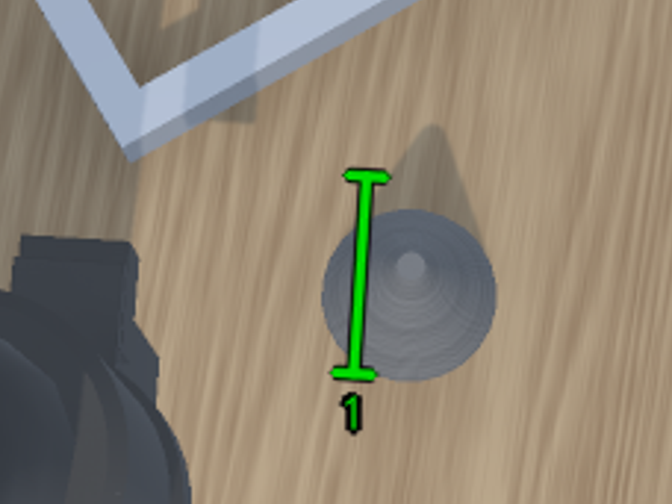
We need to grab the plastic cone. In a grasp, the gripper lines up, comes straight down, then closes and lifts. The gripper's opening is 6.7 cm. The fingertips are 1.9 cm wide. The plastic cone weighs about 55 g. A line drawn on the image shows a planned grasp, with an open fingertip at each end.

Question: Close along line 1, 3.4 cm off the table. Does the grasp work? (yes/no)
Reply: no
